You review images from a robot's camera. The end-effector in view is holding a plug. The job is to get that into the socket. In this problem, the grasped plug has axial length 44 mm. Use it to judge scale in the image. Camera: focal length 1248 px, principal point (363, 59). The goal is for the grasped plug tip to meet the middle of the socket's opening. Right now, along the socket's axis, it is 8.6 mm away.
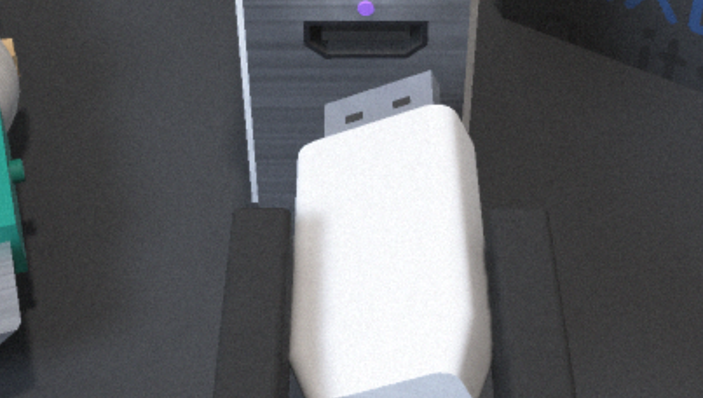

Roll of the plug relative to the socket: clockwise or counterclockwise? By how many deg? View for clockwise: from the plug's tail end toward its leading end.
counterclockwise, 24°

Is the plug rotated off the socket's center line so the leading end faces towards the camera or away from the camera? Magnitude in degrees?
towards, 1°

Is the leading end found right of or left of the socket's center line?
right

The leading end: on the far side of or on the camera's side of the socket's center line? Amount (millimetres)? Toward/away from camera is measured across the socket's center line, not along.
far side, 2.3 mm

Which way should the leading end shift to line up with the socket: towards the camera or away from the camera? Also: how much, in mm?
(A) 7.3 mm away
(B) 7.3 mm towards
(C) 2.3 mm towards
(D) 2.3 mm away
C
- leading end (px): (384, 98)
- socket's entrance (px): (365, 39)
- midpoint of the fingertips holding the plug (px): (389, 245)
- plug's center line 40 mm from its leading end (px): (392, 373)
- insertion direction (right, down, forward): [0.00, -0.65, 0.76]
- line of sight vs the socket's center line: 39°
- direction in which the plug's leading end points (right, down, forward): [-0.01, -0.65, 0.76]
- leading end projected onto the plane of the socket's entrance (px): (383, 53)
